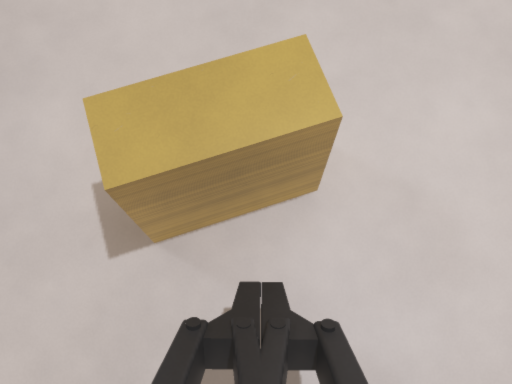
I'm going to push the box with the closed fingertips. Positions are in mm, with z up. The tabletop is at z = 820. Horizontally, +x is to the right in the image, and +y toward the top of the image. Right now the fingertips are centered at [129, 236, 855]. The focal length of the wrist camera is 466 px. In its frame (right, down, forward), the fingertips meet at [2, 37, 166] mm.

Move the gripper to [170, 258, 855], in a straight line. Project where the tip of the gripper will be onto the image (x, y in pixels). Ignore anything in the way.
[373, 235]

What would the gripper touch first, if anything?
Nothing

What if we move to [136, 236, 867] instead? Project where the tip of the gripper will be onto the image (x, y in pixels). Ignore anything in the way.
[282, 291]
